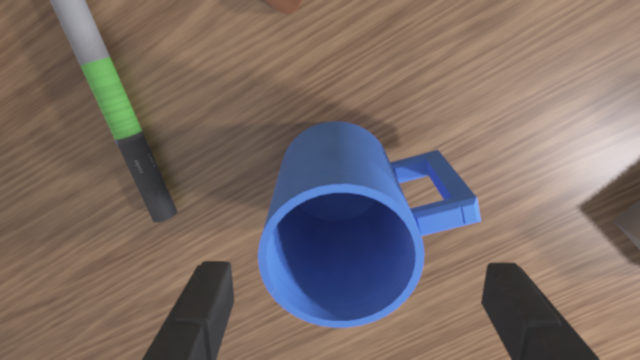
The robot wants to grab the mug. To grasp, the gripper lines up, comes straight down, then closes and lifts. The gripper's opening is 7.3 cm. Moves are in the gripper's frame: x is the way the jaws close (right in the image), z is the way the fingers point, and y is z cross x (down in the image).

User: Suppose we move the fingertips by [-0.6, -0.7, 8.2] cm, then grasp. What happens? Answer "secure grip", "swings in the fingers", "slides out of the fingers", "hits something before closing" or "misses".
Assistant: slides out of the fingers

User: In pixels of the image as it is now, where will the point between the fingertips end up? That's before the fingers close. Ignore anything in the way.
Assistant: [333, 166]
